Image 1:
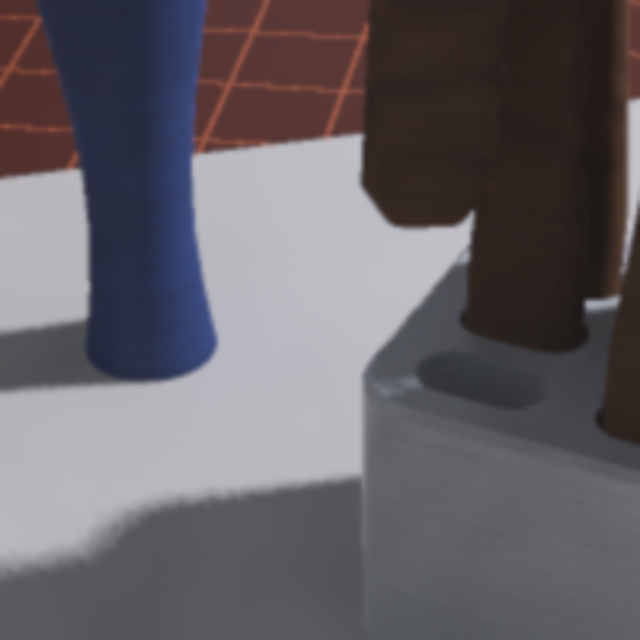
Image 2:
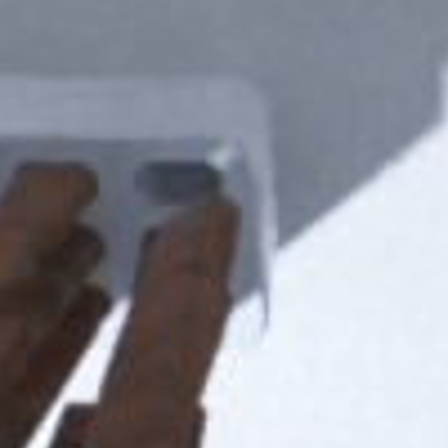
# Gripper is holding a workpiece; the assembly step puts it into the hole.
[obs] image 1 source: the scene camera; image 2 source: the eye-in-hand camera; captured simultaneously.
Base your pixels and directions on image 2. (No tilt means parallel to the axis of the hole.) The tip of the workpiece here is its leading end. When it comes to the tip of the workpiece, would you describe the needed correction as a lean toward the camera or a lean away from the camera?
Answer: Away

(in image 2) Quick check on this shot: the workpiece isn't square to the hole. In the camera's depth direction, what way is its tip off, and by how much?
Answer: Toward the camera, 4°

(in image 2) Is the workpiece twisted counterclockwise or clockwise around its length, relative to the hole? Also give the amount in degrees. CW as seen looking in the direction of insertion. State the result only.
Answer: 31 degrees counterclockwise

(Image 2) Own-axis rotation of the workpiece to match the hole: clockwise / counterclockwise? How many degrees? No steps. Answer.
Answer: 31 degrees clockwise

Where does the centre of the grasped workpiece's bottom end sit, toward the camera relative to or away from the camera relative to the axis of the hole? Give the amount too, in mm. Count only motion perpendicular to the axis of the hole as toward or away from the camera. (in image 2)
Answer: 4.8 mm toward
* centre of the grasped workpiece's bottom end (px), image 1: x=424, y=218
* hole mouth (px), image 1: x=481, y=379
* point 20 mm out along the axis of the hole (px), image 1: x=489, y=223
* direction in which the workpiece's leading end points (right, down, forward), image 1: [-0.01, 0.73, 0.69]
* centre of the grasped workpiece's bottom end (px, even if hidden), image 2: x=201, y=215
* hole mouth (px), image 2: x=179, y=183
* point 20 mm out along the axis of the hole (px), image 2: x=162, y=229
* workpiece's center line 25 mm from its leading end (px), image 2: x=178, y=297
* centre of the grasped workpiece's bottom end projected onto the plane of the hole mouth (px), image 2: x=214, y=169
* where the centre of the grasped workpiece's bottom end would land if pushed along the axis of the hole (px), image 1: x=420, y=378
